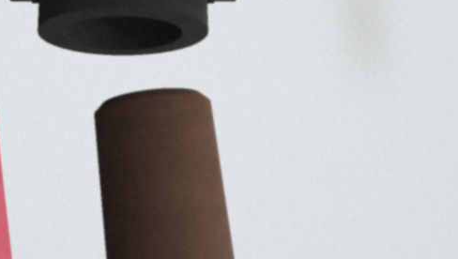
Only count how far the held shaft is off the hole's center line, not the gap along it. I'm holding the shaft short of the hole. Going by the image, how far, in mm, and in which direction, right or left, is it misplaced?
6.4 mm, right
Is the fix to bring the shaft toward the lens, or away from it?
Toward the lens, 3.3 mm.
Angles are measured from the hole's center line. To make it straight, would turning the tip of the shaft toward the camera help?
Yes
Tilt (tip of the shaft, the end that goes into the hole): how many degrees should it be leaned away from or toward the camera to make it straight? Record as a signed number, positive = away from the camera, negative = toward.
-2°
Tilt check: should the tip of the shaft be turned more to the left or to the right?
right
